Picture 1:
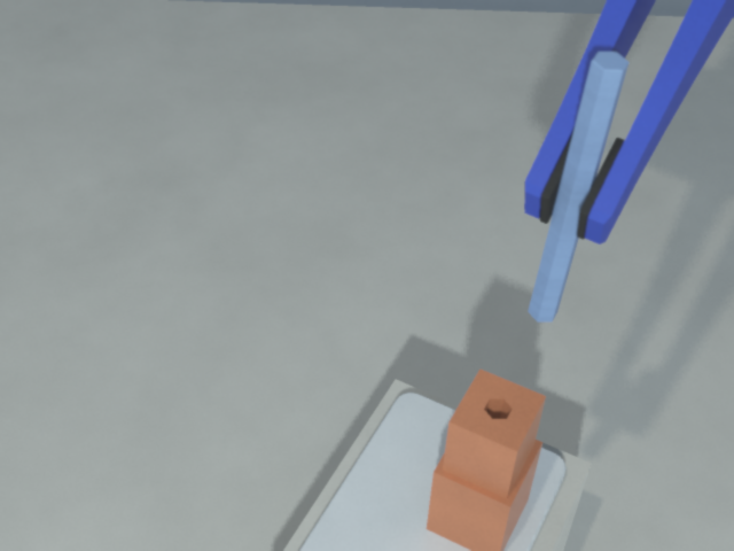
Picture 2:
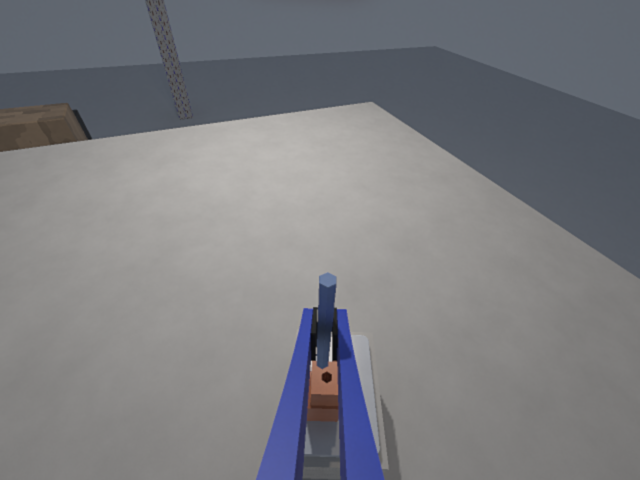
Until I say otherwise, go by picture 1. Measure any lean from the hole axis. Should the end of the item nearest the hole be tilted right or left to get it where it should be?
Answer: right
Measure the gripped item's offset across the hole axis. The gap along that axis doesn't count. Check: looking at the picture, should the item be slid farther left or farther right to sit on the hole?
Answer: Farther left
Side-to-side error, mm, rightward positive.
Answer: 6 mm
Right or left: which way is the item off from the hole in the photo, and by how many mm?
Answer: Right, 6 mm
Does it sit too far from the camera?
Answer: Yes.
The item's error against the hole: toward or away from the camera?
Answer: Away
